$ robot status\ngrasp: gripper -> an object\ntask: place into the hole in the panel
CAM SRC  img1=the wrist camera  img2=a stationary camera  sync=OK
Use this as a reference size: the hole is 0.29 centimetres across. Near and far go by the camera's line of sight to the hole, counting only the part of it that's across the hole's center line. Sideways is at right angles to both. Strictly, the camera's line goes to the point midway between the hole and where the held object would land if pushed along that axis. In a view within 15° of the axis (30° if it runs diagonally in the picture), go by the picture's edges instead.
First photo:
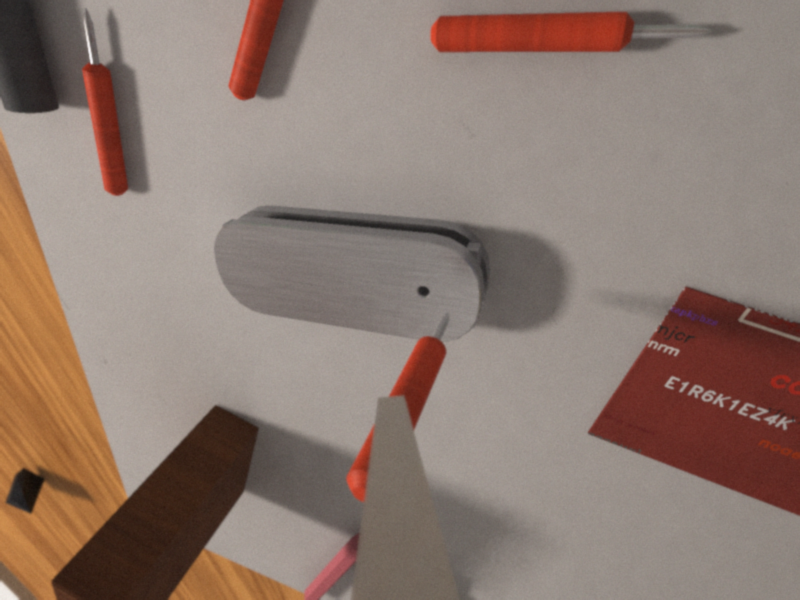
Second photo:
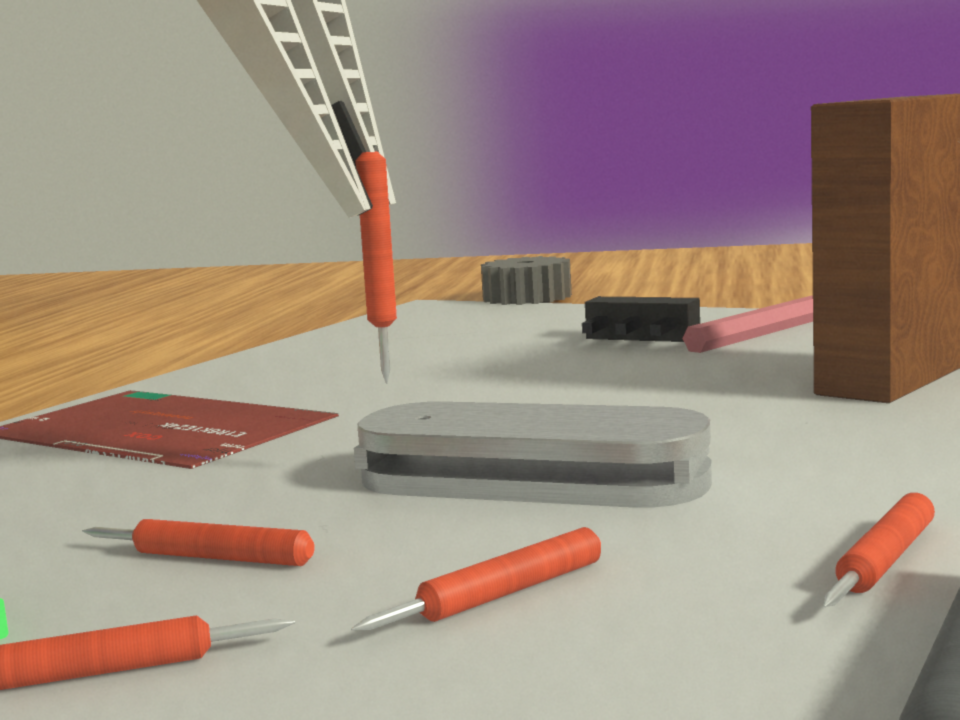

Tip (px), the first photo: [448, 312]
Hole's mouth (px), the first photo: [423, 292]
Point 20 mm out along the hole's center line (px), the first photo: [397, 337]
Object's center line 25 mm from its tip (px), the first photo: [416, 380]
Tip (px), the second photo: [386, 383]
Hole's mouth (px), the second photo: [423, 417]
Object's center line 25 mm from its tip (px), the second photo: [378, 272]
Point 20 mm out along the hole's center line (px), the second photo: [416, 329]
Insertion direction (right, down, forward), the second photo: [0.06, 0.98, 0.20]
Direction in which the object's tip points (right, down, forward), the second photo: [0.05, 0.98, 0.20]
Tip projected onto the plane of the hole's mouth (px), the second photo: [389, 416]
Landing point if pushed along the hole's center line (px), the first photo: [455, 296]
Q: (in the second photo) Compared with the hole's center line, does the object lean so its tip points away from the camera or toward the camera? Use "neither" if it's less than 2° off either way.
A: neither
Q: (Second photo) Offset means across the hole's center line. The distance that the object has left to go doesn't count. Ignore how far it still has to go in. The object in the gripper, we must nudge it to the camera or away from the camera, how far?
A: To the camera, 3 mm.
